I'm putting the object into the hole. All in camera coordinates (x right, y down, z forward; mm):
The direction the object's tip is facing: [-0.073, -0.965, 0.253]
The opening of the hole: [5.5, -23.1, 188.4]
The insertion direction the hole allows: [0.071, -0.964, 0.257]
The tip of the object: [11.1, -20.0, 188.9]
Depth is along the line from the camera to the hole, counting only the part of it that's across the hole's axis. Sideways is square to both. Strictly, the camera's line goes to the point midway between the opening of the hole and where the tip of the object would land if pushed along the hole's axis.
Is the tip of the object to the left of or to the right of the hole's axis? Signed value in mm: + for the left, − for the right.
-5.8
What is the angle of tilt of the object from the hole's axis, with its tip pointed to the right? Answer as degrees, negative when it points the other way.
-8
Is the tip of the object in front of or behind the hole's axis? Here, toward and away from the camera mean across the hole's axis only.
behind
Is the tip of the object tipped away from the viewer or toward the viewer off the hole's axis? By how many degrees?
0°
